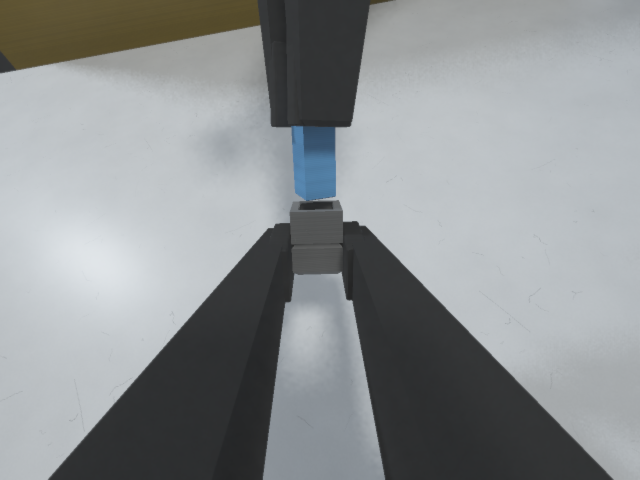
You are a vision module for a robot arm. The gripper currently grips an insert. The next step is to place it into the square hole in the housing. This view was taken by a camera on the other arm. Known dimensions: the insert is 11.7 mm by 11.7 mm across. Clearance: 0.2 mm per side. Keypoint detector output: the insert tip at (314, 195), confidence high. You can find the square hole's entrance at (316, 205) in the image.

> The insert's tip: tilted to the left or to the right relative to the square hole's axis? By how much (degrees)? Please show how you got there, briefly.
Tip at (314, 195)
20 mm back along its center line: (313, 139)
If it were straight, that would be at (313, 139)
The difference has a component of 0.1 px to the left
At about 2.85 px/mm, that's 0.1 / 2.85 = 0.0 mm
Its rear end leans asin(0.0 / 20) = 0° that way
Answer: 0°

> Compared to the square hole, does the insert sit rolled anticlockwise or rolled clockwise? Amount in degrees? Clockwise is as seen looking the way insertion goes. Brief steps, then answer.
Across its tip, its midline runs from (300, 197) to (329, 193)
Matched to the square hole, that would run from (299, 195) to (330, 194)
So it's rolled about 23° anticlockwise
Answer: 23° anticlockwise

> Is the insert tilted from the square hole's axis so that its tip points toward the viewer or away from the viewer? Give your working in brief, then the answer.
If it were straight, the insert would be seen about 80° from end-on
It's seen about 74° from end-on
Its rear end leans 80 - 74 = 6° toward the viewer, so its tip points away from the viewer
Answer: away

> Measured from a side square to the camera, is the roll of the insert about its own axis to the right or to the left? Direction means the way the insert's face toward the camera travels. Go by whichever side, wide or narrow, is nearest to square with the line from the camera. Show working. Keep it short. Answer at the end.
Across its tip, its midline runs from (300, 197) to (329, 193)
Square to the camera, that would run from (299, 195) to (330, 194)
So it's rolled about 22° to the right
Answer: right

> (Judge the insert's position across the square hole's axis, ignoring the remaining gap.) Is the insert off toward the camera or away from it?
away

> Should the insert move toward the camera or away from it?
toward

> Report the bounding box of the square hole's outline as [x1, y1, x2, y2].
[298, 201, 333, 209]

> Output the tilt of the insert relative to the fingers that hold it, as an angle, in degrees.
6

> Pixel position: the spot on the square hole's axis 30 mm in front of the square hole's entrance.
(313, 117)

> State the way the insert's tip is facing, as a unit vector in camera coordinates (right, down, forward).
[0.03, 0.92, 0.39]

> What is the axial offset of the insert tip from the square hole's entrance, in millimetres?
3.1

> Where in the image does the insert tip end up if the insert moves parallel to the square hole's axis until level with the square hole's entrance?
(315, 203)
